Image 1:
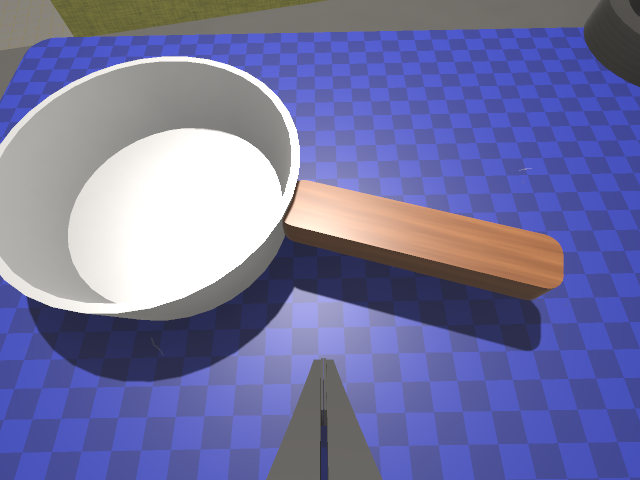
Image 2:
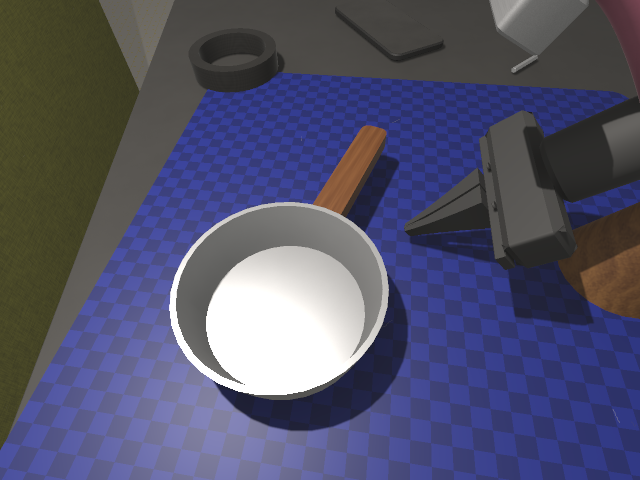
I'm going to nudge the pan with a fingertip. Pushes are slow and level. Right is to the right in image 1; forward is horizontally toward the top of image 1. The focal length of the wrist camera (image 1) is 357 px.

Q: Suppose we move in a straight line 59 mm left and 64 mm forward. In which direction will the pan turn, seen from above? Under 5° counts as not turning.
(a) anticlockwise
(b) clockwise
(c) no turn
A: c
